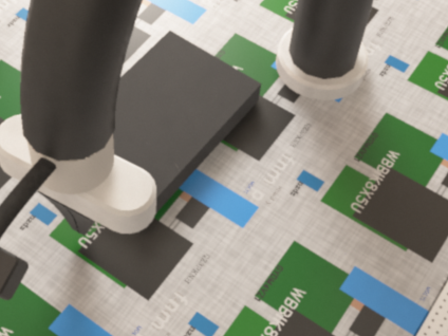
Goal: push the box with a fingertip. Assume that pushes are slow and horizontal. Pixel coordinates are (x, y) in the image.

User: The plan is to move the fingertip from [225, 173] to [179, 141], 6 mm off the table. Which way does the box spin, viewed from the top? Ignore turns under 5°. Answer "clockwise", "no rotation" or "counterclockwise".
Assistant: no rotation
